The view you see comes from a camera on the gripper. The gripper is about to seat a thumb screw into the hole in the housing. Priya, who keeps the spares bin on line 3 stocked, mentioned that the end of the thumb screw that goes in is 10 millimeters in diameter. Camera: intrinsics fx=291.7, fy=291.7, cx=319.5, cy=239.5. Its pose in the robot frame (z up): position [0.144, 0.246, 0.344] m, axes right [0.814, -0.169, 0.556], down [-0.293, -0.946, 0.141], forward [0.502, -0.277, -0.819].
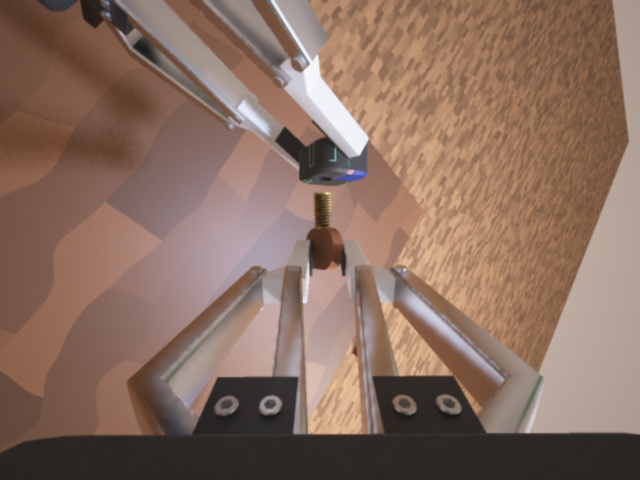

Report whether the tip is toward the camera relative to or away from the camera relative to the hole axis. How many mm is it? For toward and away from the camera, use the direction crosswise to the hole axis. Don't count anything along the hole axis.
Hard to tell from this view: somewhere between 4.0 mm toward and 7.0 mm away. I'd look again from closer, or from another side.
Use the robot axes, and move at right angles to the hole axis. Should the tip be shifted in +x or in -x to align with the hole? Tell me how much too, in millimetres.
0.0 mm
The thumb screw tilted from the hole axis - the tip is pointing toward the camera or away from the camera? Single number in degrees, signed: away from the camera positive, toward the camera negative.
0
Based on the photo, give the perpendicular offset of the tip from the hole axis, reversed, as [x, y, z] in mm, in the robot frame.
[0.0, 0.0, 0.0]
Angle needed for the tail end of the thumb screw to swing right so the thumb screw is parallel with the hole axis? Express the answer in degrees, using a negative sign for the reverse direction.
0
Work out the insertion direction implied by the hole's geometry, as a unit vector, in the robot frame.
[0.30, 0.94, -0.15]
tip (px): [322, 193]
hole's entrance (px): [322, 179]
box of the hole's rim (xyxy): [312, 177, 332, 181]
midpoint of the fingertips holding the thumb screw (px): [326, 248]
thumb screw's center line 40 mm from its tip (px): [323, 267]
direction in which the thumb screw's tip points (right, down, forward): [-0.01, -1.00, 0.01]
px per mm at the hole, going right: 1.8
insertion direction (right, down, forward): [0.00, -1.00, 0.01]
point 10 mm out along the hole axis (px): [322, 197]
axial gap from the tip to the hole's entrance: 7.7 mm
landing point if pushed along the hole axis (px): [322, 179]
